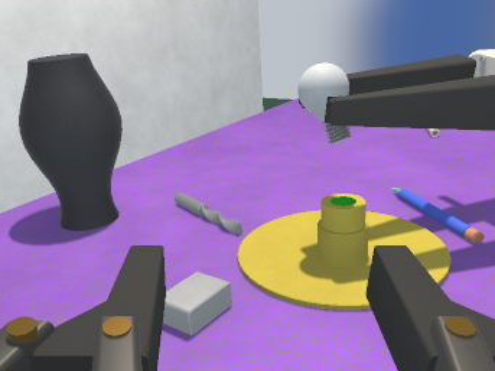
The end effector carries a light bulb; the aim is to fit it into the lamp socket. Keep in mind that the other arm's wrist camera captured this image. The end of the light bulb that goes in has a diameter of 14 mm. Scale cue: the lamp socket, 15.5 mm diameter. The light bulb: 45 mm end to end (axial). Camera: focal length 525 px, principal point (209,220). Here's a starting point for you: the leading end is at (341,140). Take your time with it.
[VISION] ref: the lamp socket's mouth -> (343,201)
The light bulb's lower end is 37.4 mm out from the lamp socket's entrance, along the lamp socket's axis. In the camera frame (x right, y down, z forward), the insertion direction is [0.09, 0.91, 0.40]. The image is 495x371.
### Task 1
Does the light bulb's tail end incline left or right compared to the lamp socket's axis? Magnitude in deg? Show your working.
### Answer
Leading end at (341,140)
30 mm back along its center line: (324,91)
If it were straight, that would be at (341,88)
The difference has a component of 17.8 px left
At about 1.83 px/mm, that's 17.8 / 1.83 = 9.7 mm
Its tail end leans asin(9.7 / 30) = 19° that way, so its leading end points right
Answer: 19° left
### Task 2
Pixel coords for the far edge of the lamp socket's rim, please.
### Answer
(343,196)
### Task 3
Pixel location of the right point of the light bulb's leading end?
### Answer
(352,136)
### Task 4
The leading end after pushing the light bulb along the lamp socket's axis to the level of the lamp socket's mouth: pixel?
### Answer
(340,200)
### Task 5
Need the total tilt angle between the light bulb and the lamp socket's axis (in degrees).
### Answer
21
